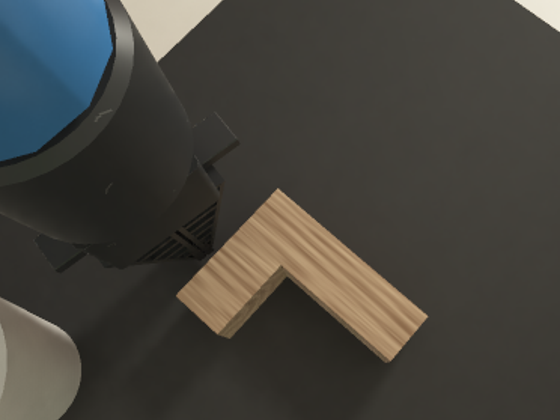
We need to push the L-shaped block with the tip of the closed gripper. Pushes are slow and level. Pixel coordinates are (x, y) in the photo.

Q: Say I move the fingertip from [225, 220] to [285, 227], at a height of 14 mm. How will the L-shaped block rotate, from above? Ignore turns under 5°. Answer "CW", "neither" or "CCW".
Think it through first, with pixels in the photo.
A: In the photo, it goes mostly right.
The center of mass is at [302, 279].
The push's line passes above the center of mass.
Pushing right, above the center of mass, turns it clockwise.
Answer: CW
